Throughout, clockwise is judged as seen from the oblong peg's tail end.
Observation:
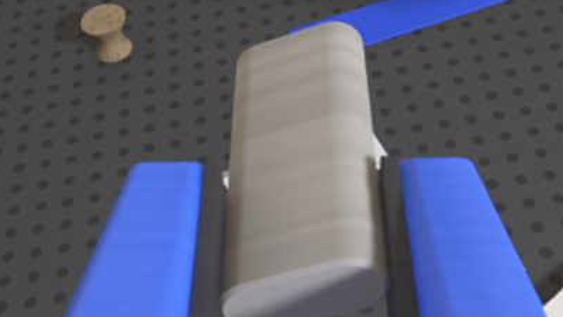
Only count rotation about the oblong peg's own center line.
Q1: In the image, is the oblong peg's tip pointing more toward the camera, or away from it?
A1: Away

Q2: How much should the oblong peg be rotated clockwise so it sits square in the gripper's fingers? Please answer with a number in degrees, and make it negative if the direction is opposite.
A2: +20

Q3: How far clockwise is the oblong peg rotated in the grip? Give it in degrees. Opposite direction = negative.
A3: -20
